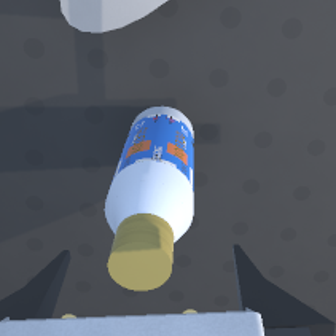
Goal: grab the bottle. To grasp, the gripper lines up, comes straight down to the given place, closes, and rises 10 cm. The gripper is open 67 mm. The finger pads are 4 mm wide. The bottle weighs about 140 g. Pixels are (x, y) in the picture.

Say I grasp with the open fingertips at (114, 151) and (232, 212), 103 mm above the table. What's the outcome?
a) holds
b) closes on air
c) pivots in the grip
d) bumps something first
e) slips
b
